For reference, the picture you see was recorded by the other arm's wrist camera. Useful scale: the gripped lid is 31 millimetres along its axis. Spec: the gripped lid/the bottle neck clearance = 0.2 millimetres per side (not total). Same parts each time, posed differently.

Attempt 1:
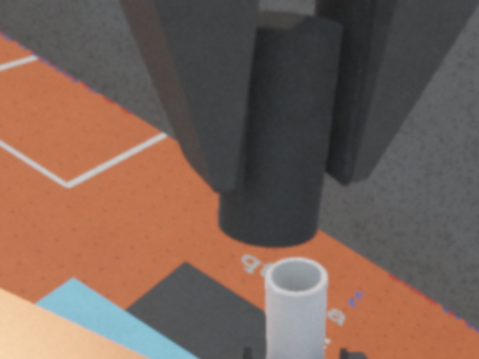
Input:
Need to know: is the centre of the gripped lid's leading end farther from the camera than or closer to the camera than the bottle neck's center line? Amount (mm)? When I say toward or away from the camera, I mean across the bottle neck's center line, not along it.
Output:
Closer, 2.9 mm

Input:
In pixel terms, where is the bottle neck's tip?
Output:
(296, 275)

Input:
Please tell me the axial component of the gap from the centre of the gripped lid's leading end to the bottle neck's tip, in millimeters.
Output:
12.2 mm

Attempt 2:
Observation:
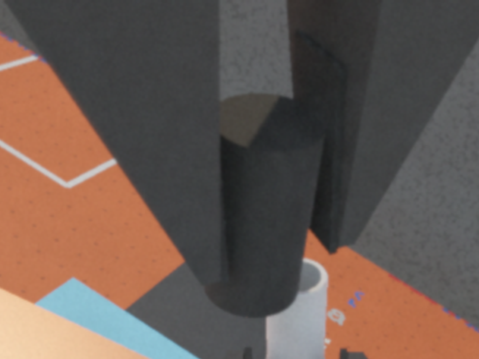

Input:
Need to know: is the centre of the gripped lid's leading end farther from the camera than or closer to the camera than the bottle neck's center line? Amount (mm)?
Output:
Closer, 4.1 mm

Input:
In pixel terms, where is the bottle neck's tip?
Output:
(296, 275)

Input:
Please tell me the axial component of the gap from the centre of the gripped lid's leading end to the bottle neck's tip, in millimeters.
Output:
1.1 mm

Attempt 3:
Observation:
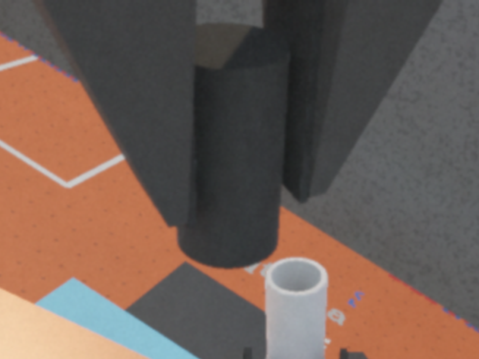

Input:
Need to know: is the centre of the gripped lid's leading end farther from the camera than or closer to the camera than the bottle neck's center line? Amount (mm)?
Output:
Closer, 4.7 mm

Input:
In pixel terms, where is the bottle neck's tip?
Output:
(296, 275)

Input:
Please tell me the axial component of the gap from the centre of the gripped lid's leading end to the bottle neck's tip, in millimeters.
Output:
11.2 mm
